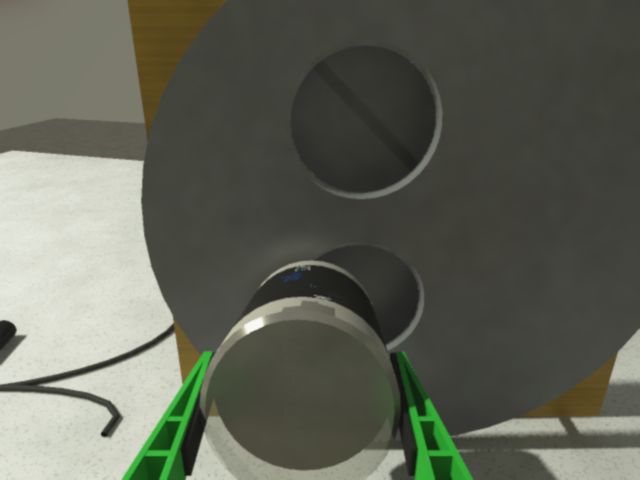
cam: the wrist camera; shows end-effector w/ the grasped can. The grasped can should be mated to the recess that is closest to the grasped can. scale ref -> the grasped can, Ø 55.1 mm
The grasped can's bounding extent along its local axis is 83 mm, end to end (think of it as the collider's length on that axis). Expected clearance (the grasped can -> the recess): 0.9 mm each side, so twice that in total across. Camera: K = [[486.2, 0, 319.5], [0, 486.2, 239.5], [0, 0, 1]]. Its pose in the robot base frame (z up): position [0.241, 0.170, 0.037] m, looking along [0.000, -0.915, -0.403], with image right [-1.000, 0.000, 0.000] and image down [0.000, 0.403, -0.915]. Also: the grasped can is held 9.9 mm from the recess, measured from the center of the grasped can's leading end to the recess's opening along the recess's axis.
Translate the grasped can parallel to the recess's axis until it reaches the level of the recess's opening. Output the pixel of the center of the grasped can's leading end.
(312, 309)

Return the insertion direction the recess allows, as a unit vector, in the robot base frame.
[0.00, -1.00, 0.00]

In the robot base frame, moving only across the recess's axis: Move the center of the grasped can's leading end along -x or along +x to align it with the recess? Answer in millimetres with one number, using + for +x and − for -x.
-21

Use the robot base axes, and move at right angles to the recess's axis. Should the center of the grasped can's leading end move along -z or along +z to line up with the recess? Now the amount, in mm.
+z, 3 mm

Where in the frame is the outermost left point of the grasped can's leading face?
(254, 324)

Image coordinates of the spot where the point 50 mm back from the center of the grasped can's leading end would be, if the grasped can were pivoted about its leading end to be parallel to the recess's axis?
(309, 402)

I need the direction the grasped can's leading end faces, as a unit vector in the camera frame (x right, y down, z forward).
[0.02, -0.12, 0.99]

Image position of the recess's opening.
(357, 303)

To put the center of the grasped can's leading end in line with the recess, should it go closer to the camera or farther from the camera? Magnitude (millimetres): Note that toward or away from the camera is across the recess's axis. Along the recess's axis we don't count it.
Closer, 2 mm

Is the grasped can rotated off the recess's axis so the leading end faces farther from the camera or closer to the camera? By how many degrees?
Farther, 16.7°

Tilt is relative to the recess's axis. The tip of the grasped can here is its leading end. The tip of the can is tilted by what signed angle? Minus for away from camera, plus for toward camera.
-16.7°

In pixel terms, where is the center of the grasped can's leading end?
(311, 321)

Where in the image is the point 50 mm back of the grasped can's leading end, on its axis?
(305, 364)

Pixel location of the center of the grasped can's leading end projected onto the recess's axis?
(358, 314)

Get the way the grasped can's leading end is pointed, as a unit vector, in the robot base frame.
[-0.02, -0.96, -0.29]

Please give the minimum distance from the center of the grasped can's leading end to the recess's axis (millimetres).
21 mm
